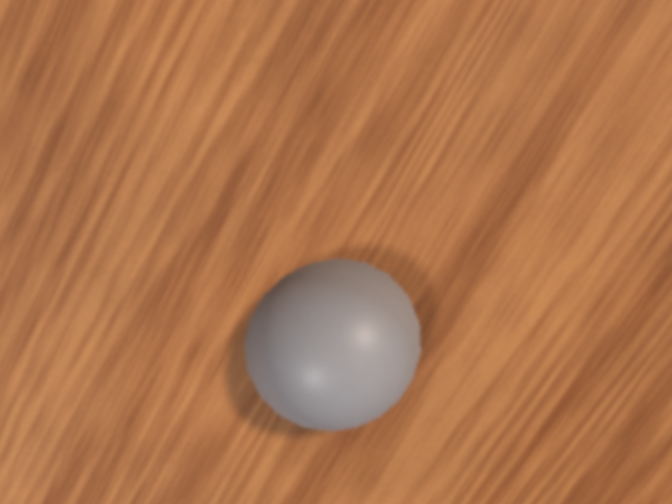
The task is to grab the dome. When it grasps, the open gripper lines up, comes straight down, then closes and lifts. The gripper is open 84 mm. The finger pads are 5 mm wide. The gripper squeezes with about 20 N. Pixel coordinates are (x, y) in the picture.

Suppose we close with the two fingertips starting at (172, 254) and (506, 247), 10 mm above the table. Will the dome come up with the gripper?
No
